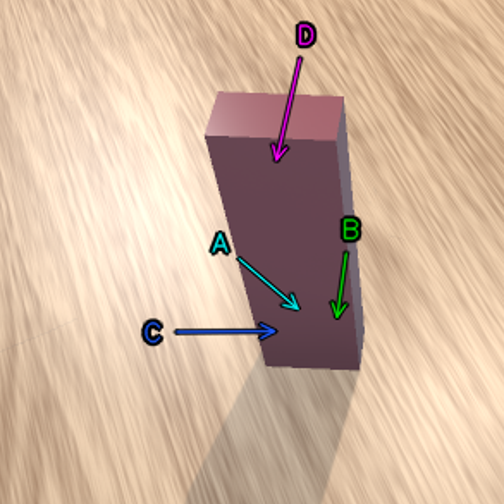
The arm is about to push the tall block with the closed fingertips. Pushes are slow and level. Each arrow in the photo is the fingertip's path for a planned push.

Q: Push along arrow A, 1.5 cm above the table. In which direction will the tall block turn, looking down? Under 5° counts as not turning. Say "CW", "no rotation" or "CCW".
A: CCW
